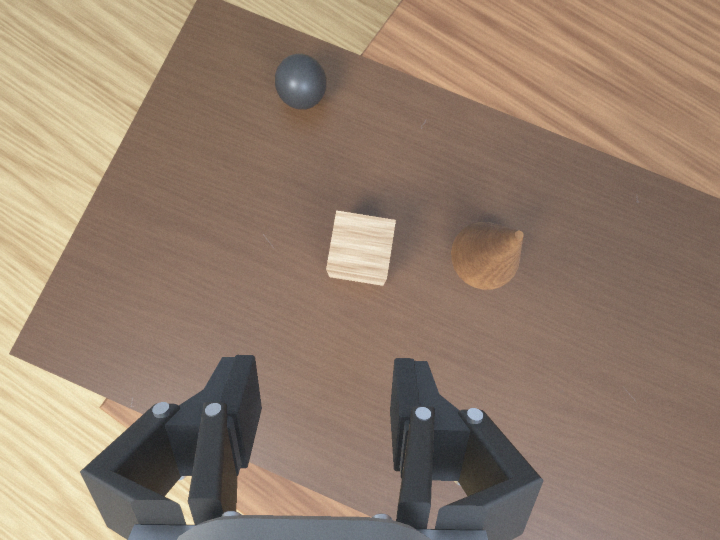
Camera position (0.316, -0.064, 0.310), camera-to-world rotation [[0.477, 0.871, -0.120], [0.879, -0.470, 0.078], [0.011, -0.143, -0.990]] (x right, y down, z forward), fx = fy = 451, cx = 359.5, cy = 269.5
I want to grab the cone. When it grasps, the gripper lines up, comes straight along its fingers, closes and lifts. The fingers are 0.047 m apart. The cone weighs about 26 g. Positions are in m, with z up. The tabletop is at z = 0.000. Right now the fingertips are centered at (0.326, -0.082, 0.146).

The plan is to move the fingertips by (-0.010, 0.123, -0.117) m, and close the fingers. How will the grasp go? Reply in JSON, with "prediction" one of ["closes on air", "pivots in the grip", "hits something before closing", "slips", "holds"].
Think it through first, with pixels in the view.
Open fingertips: (464, 253) and (538, 255)
Their height above the table: 0.028 m
Way in: clear.
The fingers overlap it by 0.018 m from their tips.
Width at the pads: 0.027 m
Once gripped, the pads press on it about 25° from head-on.
Weight: about 26 g
Center of mass: (493, 250)
The pads can hold that.
Answer: {"prediction": "holds"}
